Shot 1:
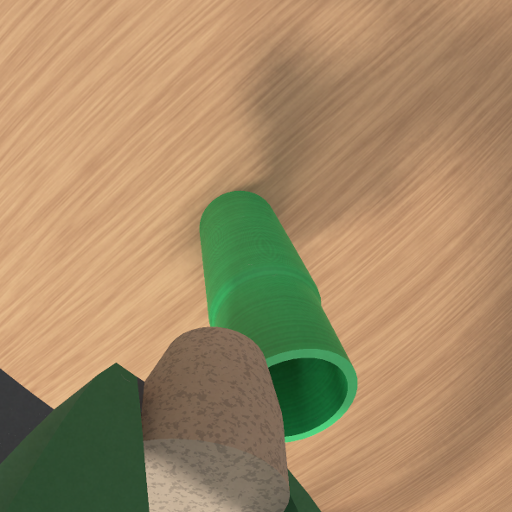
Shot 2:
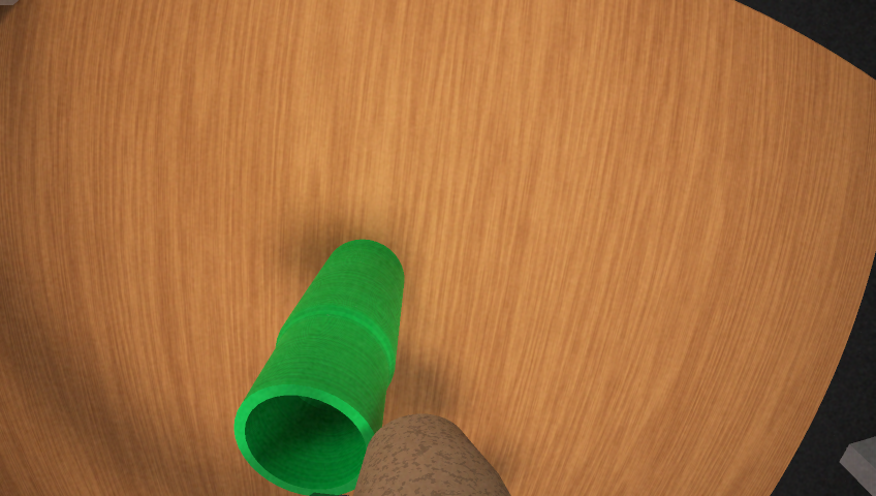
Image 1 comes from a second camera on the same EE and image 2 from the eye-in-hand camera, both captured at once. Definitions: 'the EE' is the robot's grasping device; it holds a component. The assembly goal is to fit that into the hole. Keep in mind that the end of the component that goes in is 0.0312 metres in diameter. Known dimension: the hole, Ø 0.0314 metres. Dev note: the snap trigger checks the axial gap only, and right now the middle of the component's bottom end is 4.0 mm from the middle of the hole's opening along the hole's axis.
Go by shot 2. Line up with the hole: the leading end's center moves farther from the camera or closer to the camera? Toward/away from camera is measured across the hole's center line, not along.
farther
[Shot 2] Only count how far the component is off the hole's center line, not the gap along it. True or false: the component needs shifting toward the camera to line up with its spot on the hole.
False
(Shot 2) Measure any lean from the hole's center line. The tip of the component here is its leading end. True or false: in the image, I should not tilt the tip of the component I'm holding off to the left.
True
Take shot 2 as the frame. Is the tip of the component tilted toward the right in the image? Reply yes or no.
no
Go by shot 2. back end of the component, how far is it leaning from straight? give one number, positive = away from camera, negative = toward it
-7°
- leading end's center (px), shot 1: (214, 367)
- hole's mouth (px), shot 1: (293, 400)
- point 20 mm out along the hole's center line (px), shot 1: (309, 455)
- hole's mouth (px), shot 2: (304, 446)
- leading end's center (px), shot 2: (417, 457)
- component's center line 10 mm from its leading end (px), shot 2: (423, 483)
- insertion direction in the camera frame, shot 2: [-0.02, -0.27, 0.96]
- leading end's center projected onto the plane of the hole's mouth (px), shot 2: (417, 446)
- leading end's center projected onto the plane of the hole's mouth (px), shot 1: (213, 357)
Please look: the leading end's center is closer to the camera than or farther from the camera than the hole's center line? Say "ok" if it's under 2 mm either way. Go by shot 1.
closer
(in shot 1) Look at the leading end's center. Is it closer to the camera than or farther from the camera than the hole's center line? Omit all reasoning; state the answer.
closer
